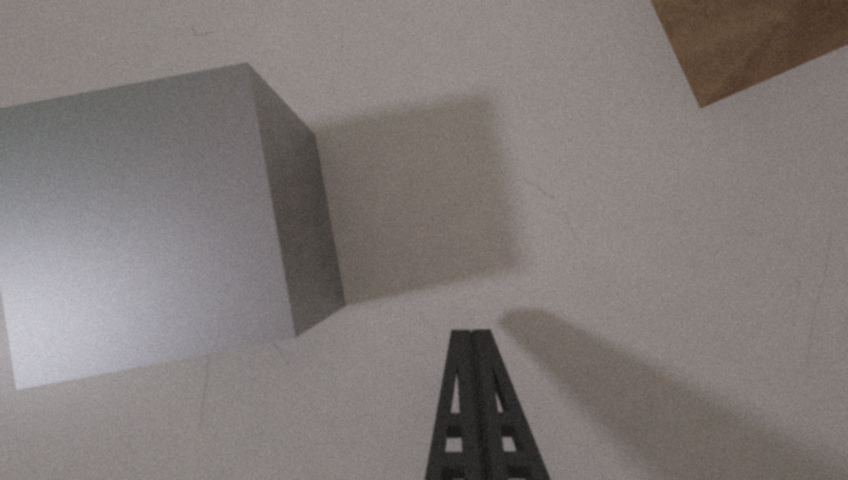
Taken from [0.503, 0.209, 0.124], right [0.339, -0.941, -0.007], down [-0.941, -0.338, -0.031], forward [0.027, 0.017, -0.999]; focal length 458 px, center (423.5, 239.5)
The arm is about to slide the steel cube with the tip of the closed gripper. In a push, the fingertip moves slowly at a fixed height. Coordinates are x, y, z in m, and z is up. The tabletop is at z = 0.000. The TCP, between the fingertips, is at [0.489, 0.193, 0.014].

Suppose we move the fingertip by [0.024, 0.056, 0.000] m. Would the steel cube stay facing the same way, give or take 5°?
No.

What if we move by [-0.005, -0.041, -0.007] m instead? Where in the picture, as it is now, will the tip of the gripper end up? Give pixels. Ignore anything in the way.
[613, 404]

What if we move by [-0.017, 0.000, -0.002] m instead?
[445, 401]

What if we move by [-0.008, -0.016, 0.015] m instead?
[536, 409]

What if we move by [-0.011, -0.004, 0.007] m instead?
[473, 393]

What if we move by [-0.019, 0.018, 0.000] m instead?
[373, 383]

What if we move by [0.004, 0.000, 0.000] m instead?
[475, 318]
